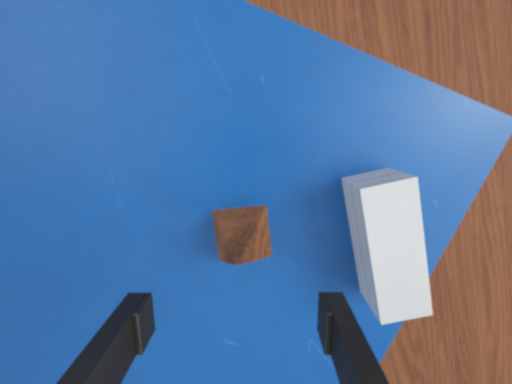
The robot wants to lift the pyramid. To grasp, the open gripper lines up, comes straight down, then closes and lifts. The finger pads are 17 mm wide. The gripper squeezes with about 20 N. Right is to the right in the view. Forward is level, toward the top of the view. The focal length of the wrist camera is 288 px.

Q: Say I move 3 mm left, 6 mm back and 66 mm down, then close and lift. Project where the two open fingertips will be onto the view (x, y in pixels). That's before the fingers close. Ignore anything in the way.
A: (186, 255) and (291, 255)

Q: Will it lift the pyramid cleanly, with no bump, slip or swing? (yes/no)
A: yes

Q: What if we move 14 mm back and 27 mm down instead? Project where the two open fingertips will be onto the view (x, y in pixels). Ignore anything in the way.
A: (174, 302) and (305, 302)

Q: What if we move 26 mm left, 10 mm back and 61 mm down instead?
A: (149, 265) and (256, 264)
